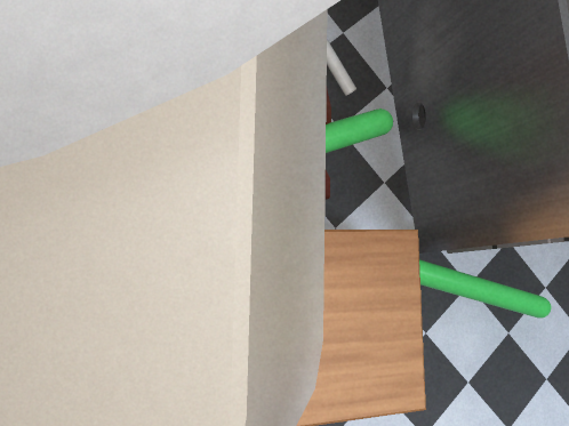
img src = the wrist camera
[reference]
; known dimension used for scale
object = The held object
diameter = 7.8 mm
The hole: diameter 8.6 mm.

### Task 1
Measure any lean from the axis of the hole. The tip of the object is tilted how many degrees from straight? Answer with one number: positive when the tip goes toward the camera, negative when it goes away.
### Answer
-3°
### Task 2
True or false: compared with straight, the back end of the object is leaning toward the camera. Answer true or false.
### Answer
true
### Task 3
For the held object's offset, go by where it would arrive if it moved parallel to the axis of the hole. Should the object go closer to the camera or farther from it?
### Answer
Closer
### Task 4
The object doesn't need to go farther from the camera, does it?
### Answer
No, it doesn't.
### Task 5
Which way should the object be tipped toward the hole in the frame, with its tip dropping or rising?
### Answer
dropping
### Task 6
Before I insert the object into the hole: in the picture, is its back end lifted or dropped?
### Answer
Dropped
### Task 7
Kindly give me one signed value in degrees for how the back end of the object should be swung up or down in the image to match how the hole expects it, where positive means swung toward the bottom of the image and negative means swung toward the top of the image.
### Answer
-12°
